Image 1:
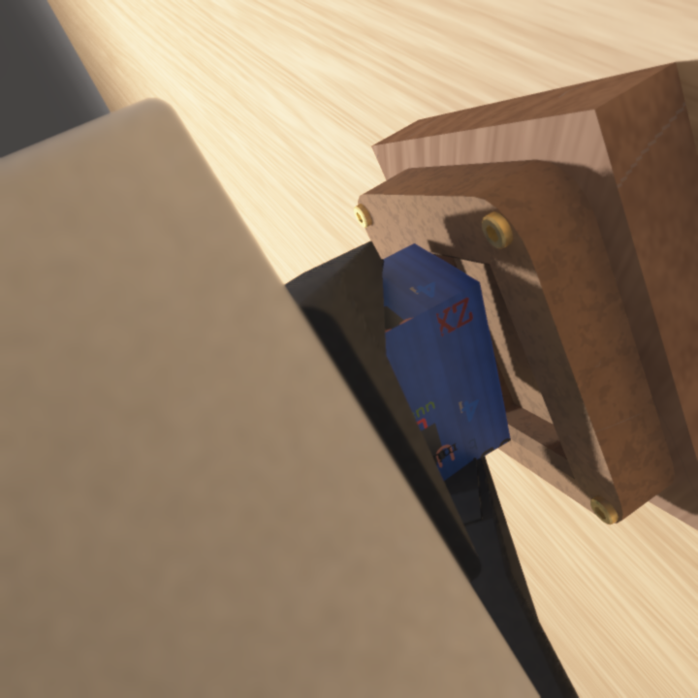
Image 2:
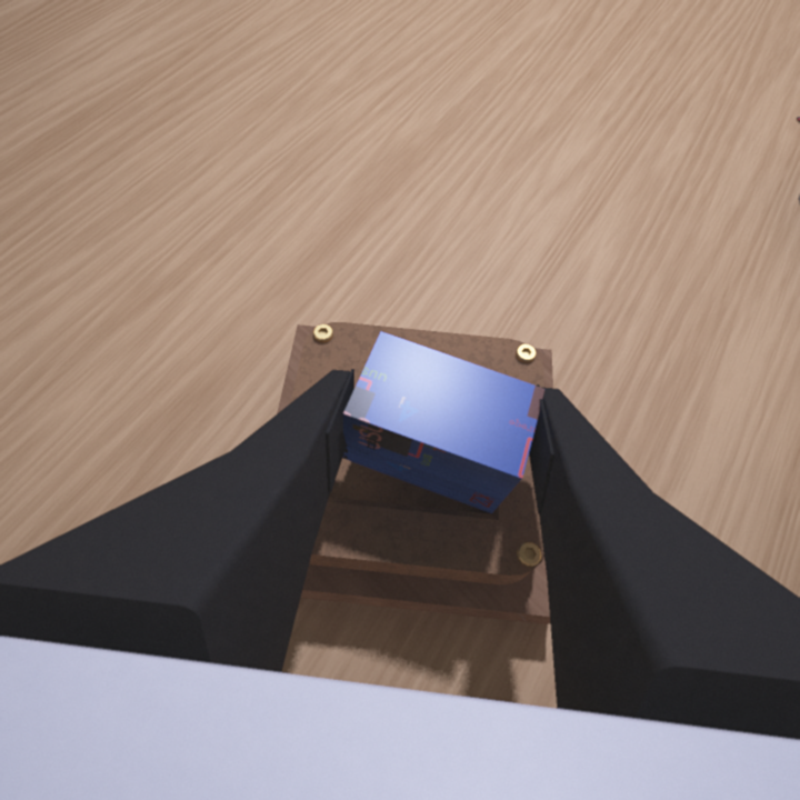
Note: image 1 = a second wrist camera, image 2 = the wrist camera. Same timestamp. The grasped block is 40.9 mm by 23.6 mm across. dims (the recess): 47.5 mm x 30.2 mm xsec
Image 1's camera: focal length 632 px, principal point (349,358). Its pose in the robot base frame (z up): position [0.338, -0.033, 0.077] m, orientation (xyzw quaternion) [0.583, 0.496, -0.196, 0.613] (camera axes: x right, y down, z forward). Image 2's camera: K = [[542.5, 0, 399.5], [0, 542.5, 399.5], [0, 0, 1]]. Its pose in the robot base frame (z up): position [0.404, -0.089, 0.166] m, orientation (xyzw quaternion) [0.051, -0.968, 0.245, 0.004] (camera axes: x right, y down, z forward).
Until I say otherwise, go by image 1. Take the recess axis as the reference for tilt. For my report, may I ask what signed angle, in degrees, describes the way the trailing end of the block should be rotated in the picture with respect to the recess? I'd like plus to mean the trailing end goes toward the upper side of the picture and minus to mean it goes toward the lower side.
-3°

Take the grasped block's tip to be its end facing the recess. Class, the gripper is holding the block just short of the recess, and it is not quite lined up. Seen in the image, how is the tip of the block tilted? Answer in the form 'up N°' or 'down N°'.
down 3°

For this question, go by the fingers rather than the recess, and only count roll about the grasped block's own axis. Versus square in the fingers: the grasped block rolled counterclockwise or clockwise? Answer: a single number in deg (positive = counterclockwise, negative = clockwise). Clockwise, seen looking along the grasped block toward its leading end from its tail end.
-13

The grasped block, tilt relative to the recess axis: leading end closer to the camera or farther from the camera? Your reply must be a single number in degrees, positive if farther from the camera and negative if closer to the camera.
+2

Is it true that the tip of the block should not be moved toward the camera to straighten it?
No

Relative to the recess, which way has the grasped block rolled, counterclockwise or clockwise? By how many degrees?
14° clockwise

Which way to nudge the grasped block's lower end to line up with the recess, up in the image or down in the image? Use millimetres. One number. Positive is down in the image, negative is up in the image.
+6

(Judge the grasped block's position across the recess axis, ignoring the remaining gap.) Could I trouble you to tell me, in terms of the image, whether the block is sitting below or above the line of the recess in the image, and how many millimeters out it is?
Above, 6 mm

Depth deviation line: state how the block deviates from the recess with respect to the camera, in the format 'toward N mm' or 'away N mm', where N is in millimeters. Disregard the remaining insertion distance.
toward 3 mm

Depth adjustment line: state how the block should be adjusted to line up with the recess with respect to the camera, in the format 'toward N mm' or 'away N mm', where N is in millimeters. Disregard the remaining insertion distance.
away 3 mm
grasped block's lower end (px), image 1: (463,343)
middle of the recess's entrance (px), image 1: (488,358)
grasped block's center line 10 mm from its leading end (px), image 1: (424,365)
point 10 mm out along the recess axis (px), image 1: (451,382)
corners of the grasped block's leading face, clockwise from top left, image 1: (414,243), (480,282), (511,440), (451,388)
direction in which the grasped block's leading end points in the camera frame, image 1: [0.86, -0.46, 0.20]
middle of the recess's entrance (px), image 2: (406,449)
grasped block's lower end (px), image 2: (430,446)
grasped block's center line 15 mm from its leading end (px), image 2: (439,422)
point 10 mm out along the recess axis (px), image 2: (407,434)
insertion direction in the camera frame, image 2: [-0.03, 0.47, 0.88]
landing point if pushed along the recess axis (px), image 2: (429,451)
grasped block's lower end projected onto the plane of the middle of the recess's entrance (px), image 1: (477,334)
